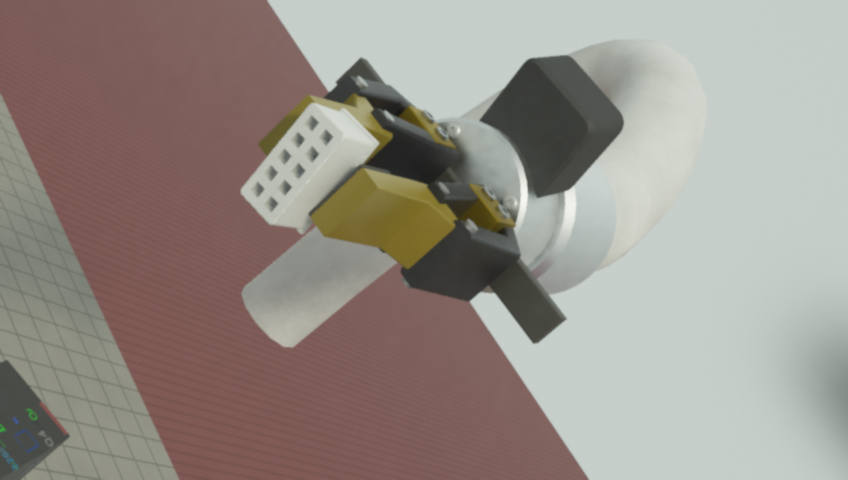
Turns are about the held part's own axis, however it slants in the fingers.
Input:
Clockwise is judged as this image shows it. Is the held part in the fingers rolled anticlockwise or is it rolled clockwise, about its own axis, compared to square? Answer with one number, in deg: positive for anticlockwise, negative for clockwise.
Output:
8

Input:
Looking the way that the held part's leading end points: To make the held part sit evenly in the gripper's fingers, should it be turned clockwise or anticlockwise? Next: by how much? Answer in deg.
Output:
8° anticlockwise
